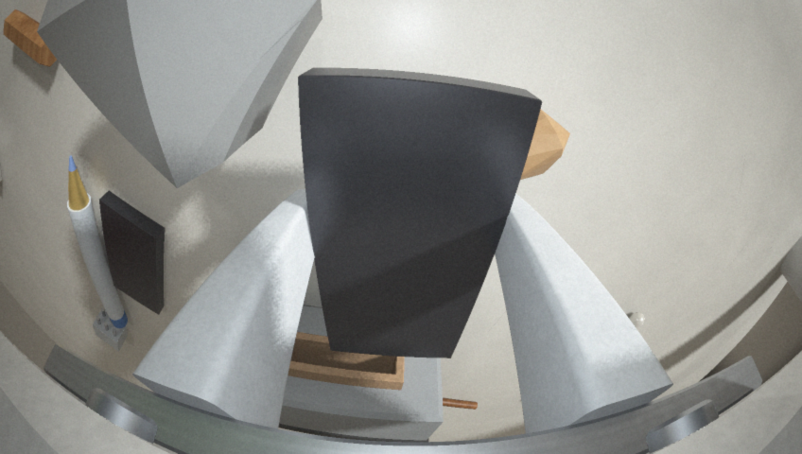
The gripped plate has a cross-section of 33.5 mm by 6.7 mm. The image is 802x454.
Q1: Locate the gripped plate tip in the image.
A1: (391,346)
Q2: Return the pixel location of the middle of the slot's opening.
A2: (340,356)
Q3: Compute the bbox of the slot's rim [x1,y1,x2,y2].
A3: [283, 336, 396, 373]
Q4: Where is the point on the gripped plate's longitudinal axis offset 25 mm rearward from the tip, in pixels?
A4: (398,290)
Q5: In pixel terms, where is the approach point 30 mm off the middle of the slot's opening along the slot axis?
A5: (335,298)
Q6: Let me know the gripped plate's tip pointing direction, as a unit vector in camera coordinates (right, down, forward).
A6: [-0.08, 0.78, 0.62]
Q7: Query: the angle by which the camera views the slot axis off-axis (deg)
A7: 27.5
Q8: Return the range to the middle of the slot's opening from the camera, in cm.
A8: 10.0 cm
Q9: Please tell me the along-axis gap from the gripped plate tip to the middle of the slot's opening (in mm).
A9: 12.0
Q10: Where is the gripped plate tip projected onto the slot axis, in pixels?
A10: (338,336)
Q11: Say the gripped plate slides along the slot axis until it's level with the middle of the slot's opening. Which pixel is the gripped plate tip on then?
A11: (388,364)
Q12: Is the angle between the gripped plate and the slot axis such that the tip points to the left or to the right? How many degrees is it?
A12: 1.8° right
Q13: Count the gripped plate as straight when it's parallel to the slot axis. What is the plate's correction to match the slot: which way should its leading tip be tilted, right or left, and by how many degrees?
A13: Left, 1.8 degrees
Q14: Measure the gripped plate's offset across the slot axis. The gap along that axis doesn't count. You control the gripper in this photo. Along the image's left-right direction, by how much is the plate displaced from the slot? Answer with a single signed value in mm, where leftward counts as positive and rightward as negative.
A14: -15.1 mm
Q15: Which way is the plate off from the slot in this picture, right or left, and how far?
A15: Right, 15.1 mm
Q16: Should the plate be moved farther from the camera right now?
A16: Yes
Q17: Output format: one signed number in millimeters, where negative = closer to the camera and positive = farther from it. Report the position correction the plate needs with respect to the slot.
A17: 2.0
